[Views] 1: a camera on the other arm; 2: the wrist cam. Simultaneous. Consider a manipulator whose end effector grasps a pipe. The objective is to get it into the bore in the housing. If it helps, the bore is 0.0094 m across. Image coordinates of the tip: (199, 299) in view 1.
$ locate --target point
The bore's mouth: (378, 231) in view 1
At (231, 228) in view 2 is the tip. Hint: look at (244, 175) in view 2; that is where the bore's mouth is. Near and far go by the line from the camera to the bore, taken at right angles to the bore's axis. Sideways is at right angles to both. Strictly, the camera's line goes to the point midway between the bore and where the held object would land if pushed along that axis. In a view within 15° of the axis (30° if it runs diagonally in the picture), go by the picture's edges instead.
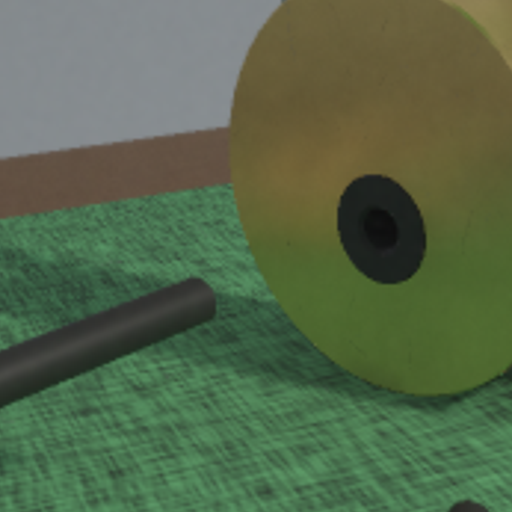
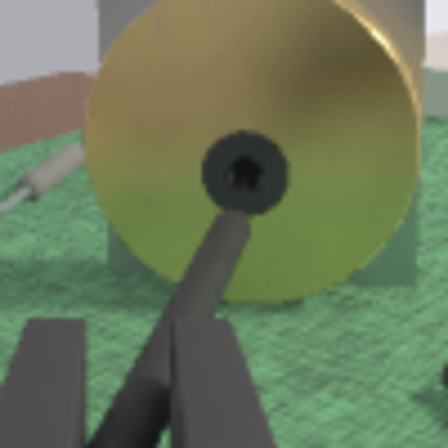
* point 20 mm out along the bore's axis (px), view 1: (315, 256)
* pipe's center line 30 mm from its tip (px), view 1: (68, 351)
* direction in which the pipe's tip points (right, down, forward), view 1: [0.63, -0.35, 0.70]
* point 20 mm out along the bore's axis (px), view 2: (233, 195)
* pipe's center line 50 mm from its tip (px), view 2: (189, 313)
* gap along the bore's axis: 56.3 mm
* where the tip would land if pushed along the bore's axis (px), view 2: (262, 165)
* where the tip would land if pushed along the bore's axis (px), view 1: (395, 220)
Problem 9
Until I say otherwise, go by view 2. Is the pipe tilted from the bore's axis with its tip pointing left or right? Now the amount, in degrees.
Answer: 0°
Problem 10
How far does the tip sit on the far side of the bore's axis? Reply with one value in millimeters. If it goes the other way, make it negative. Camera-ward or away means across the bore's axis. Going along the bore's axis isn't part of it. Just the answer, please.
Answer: -4.8
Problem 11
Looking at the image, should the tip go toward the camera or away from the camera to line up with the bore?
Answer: away
